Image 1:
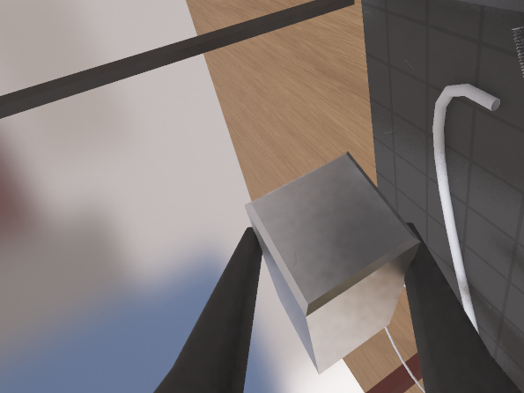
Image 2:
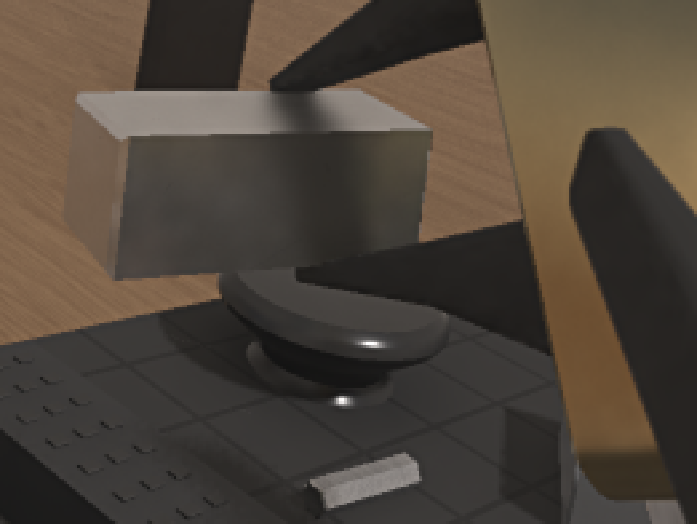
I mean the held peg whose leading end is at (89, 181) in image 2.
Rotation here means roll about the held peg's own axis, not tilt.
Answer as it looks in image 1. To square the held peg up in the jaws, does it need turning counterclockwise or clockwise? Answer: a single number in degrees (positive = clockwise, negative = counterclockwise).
31
